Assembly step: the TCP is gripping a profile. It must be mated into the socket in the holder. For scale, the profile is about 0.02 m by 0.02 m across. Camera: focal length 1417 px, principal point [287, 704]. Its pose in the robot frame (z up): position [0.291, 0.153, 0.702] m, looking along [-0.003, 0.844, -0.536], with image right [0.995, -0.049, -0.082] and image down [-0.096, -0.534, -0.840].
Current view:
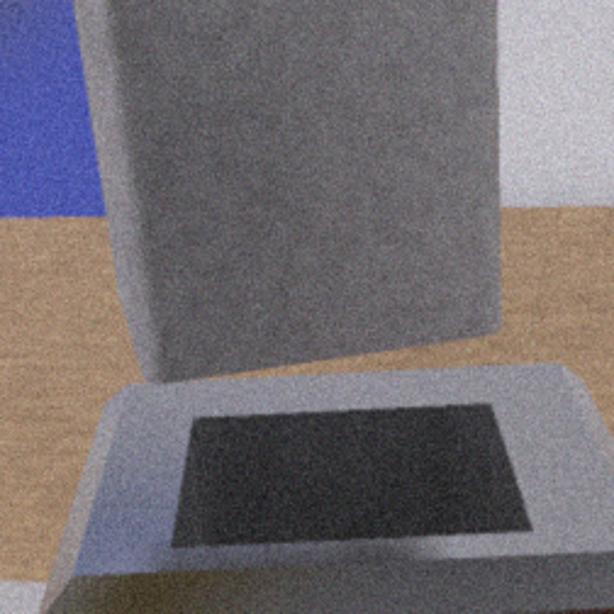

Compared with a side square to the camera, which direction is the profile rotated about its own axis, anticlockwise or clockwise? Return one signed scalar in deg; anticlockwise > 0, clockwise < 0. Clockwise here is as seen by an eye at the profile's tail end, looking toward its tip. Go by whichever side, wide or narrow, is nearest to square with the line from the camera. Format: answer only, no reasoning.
+9

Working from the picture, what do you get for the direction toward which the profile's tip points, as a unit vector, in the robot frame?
[0.01, -0.01, -1.00]

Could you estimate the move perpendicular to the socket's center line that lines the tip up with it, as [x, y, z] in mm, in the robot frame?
[2.6, -0.8, -0.1]

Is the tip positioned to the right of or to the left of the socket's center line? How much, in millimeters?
left, 2.6 mm

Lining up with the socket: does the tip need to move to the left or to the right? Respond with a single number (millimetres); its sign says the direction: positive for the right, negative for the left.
+2.6

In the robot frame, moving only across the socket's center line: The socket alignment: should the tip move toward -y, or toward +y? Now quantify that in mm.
-y, 0.8 mm

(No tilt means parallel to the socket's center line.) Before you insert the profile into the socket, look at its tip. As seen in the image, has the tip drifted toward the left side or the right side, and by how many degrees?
The right side, 2 degrees

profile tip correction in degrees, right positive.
-2

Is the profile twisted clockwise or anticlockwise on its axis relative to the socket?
anticlockwise

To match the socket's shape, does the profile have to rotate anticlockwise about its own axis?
no

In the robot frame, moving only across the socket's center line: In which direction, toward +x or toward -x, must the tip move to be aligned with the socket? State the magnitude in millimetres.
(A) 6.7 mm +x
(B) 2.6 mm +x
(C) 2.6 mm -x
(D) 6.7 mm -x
B

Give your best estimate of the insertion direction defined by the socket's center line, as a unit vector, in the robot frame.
[-0.03, 0.00, -1.00]
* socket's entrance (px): [345, 468]
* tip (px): [295, 309]
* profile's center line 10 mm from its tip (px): [279, 132]
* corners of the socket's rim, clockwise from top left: [192, 417], [491, 402], [533, 531], [170, 548]
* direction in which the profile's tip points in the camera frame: [0.09, 0.84, 0.53]
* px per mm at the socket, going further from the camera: 6.2
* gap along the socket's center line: 10.1 mm
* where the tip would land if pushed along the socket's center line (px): [303, 466]
